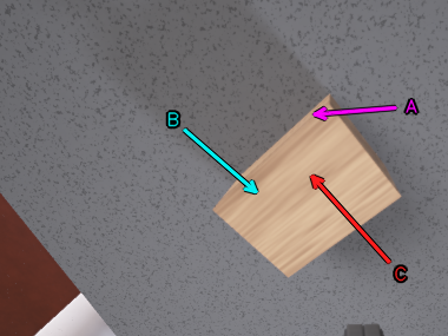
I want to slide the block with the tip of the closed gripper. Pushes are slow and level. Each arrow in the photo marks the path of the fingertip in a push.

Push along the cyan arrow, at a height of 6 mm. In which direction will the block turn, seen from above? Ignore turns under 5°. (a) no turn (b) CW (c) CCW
c
